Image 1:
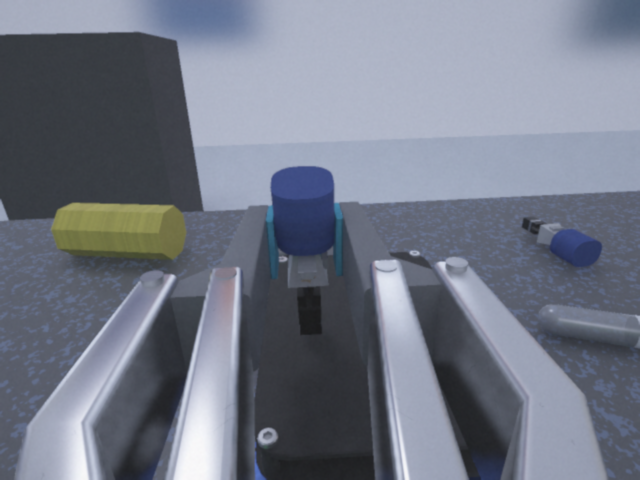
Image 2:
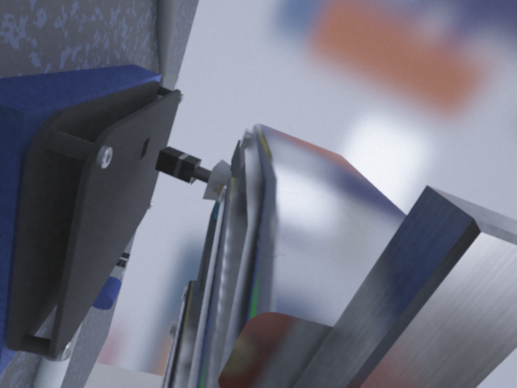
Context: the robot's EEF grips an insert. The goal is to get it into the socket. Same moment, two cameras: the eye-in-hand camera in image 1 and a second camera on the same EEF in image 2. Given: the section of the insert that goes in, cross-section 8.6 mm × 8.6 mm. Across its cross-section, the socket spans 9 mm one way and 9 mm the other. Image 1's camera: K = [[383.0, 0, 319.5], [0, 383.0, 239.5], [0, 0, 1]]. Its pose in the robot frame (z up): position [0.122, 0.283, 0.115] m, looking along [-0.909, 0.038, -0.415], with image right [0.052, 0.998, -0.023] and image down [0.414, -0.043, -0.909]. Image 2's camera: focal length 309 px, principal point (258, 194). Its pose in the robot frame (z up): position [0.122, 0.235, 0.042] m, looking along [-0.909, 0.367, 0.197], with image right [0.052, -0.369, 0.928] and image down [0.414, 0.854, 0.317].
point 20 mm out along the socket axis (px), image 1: (309, 285)
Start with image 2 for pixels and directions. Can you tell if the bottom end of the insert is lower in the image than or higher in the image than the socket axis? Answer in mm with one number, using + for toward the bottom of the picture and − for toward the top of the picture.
+1
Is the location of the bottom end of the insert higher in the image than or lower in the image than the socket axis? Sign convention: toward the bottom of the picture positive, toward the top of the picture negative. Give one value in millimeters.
+1
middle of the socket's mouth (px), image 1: (310, 327)
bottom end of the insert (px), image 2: (161, 157)
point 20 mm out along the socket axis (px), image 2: (191, 165)
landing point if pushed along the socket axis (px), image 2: (142, 150)
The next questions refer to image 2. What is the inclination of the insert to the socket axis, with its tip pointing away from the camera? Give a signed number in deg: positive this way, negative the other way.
+11
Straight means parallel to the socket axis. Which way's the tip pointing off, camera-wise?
Away from the camera.
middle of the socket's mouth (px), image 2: (144, 149)
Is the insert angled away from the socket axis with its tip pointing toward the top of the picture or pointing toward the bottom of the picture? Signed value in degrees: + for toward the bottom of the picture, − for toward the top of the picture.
-3
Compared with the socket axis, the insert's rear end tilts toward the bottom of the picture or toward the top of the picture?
down
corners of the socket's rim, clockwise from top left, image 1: (299, 321), (321, 320), (322, 333), (299, 335)
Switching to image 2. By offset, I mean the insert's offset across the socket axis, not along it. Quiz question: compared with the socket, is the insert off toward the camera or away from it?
Toward it
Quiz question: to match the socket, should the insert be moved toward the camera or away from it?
Away from it
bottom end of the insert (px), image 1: (310, 316)
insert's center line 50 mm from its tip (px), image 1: (303, 206)
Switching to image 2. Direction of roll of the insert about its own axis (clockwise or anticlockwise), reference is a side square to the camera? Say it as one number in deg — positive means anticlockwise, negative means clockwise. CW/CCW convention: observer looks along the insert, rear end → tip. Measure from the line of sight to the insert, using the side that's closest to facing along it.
+22
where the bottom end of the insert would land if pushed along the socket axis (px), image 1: (310, 332)
